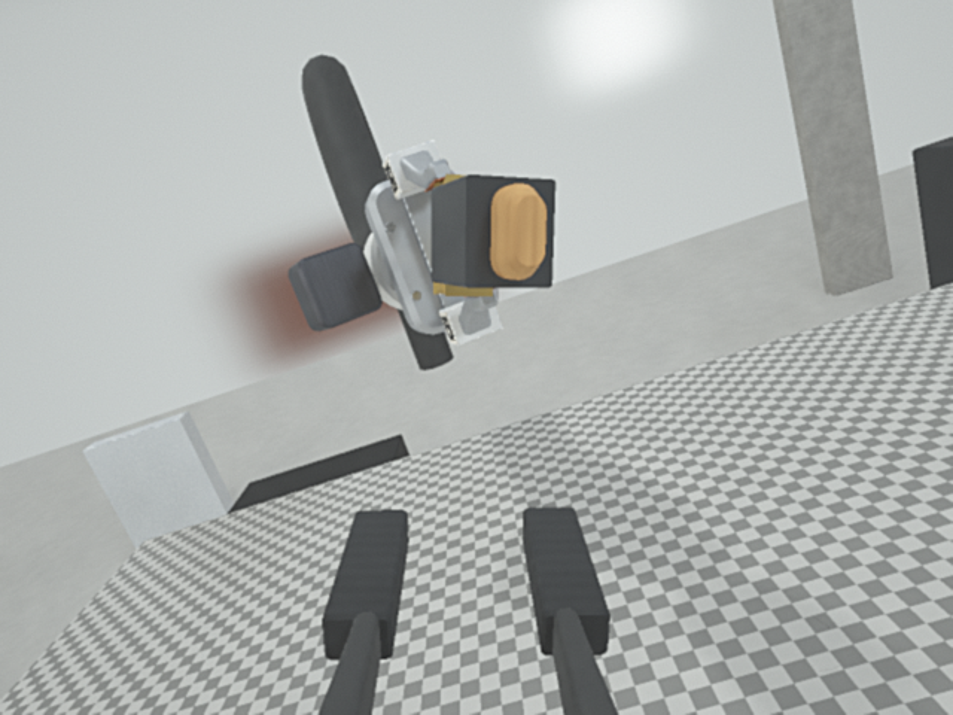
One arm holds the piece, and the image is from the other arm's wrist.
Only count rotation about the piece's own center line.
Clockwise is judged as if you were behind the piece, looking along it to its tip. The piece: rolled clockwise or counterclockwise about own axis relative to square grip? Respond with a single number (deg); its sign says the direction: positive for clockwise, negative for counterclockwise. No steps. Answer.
-20.2

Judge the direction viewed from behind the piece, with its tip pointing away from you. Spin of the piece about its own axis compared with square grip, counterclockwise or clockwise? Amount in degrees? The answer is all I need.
Counterclockwise, 20.2°

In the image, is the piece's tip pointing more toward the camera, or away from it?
Toward

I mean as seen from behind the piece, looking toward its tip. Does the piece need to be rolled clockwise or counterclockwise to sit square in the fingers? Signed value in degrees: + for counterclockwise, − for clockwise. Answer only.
-20.2

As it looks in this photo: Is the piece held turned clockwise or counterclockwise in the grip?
Clockwise
